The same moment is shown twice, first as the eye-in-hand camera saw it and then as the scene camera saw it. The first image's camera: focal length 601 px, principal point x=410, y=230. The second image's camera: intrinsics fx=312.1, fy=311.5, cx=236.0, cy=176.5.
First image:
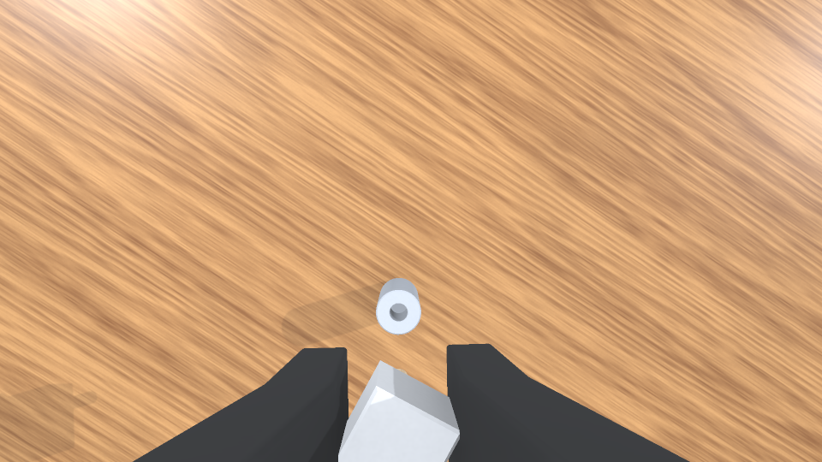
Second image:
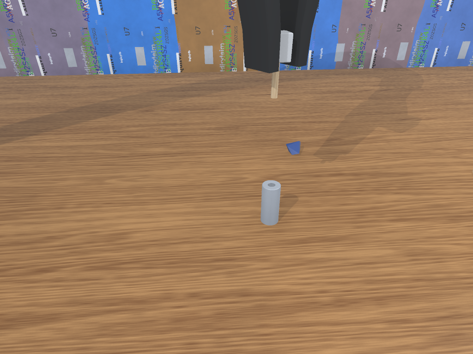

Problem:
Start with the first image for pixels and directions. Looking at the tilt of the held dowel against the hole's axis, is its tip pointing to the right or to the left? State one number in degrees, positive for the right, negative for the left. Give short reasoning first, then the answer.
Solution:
Tip at x=398, y=379
30 mm back along its center line: x=396, y=427
If it were straight, that would be at x=397, y=430
The difference has a component of 0.3 px to the left
At about 6.13 px/mm, that's 0.3 / 6.13 = 0.0 mm
Its rear end leans asin(0.0 / 30) = 0° that way
=> 0
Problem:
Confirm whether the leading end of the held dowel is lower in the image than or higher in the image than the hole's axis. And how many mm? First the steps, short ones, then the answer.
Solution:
Tip at x=398, y=379, hole at x=398, y=312
Gap along the axis ≈ 69.0 mm
Pushed straight in, it lands at x=399, y=319
Its miss has a component of 7.2 px toward the bottom of the picture
Scale that way ≈ 3.03 px/mm
Offset = 7.2 / 3.03 = 2.4 mm
=> Lower, 2.4 mm
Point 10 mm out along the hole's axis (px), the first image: x=398, y=318
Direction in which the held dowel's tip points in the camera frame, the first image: [-0.01, -0.02, 1.00]
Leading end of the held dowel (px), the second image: x=273, y=97
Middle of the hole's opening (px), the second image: x=271, y=184
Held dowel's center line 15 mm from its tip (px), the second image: x=275, y=75
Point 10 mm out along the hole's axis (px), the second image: x=272, y=173
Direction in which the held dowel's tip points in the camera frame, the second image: [-0.01, 0.86, 0.52]
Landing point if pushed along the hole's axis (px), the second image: x=269, y=183
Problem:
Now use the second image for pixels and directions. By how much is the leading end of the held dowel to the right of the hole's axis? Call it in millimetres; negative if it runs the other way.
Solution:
-1.8
